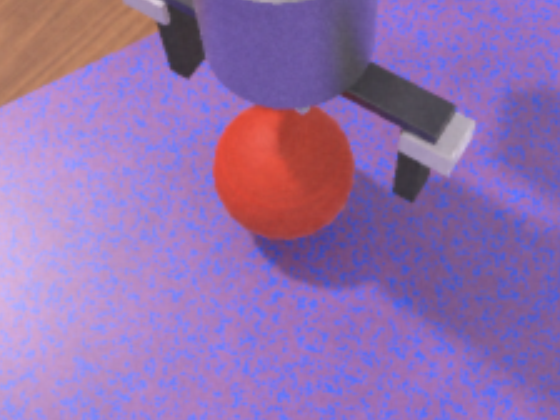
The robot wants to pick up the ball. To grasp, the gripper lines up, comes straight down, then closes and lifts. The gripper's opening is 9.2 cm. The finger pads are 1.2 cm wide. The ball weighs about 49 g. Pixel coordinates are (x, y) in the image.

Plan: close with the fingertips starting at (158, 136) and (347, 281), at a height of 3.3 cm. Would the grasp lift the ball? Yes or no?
No
